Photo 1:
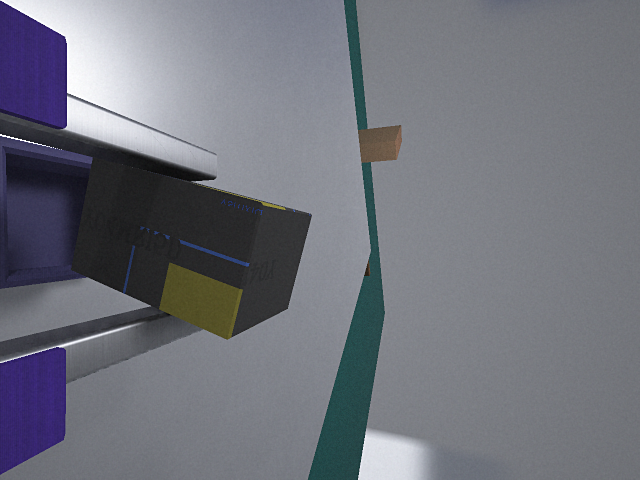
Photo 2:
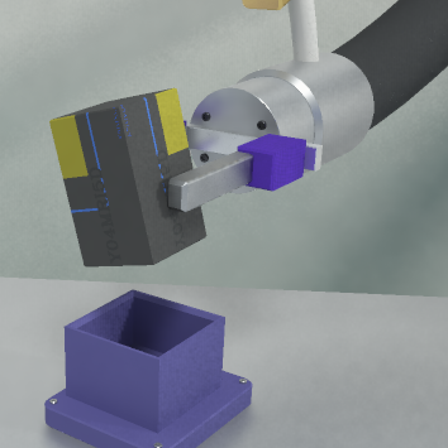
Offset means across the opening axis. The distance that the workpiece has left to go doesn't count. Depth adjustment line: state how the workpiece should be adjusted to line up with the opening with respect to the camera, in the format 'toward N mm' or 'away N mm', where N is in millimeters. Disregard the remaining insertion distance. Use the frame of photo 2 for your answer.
toward 1.3 mm
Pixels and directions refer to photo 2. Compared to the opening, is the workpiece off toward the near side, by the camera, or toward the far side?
Toward the far side, 1.3 mm.
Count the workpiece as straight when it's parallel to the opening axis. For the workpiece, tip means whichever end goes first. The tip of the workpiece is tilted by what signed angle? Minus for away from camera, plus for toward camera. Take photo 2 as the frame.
+8.6°
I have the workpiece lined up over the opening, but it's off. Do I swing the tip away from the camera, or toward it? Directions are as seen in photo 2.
Away from the camera.
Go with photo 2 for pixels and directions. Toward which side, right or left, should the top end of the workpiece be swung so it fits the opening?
right
